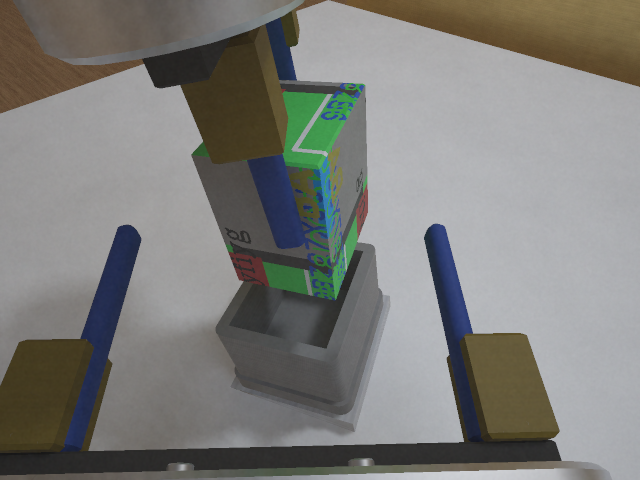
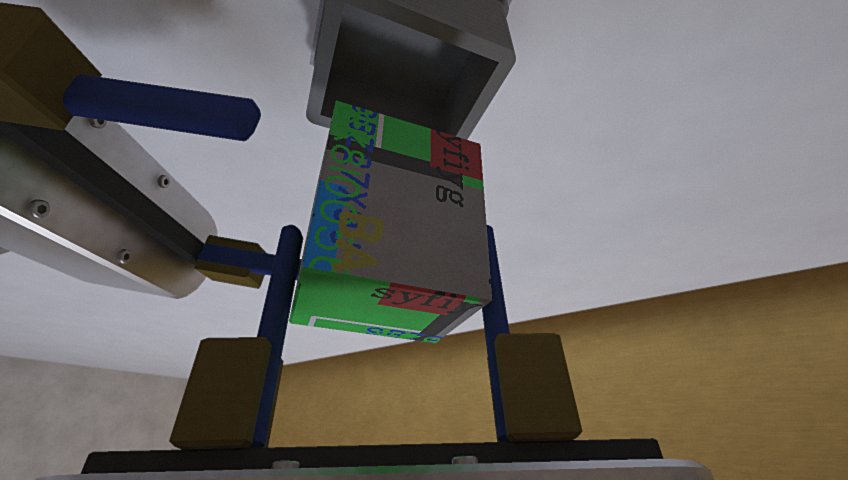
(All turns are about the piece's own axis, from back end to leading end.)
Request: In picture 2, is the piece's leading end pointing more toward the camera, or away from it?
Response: away
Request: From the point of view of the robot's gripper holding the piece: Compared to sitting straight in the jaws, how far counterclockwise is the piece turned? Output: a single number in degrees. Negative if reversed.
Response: -19
